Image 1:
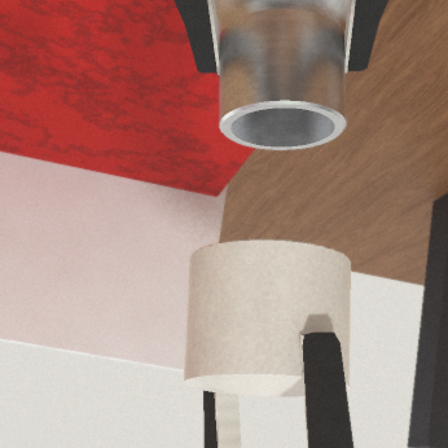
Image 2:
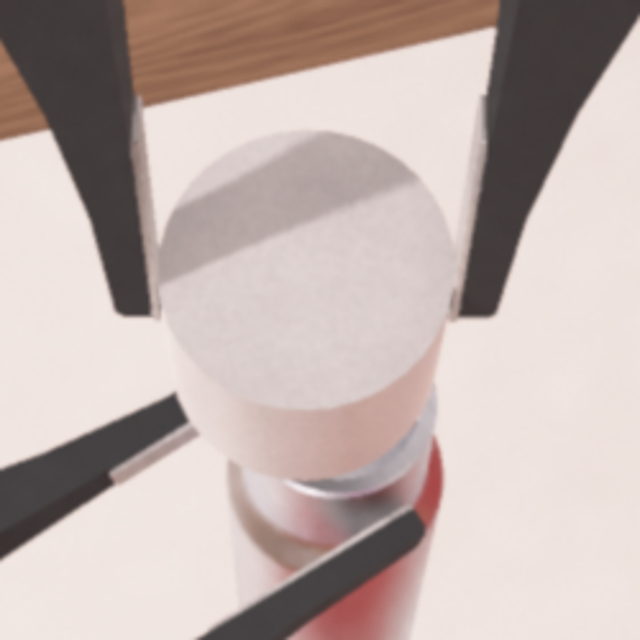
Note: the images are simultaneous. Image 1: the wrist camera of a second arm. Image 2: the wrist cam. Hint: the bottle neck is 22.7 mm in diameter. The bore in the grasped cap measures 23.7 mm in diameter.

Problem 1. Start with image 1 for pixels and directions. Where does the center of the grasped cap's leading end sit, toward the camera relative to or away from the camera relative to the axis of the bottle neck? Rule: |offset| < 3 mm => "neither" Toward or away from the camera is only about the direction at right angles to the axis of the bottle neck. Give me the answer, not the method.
toward
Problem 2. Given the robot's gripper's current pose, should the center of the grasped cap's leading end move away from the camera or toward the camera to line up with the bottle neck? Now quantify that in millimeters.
away, 6 mm
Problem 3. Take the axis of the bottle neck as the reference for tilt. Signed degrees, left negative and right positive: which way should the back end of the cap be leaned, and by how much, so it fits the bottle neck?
+2°
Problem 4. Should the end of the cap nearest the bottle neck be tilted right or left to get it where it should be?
left
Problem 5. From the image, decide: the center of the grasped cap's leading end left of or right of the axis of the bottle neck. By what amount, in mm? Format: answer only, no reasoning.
left, 2 mm
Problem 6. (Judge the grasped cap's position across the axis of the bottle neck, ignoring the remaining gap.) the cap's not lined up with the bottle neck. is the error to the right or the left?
to the left
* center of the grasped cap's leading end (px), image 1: [270, 261]
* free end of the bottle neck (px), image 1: [282, 128]
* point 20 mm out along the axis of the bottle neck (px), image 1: [283, 236]
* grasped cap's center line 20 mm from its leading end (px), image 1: [266, 380]
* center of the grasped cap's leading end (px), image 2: [303, 353]
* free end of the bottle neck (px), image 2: [338, 402]
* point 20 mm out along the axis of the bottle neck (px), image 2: [342, 329]
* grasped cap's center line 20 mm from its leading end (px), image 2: [305, 272]
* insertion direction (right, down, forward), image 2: [0.07, 0.21, 0.98]
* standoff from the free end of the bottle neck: 26 mm
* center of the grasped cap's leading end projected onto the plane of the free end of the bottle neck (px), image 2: [302, 445]
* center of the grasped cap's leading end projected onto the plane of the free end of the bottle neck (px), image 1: [269, 115]
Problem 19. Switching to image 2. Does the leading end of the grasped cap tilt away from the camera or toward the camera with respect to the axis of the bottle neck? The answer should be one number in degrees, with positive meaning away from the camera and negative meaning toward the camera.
2
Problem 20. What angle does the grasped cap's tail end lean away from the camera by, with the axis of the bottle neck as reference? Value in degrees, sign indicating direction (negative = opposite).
-2
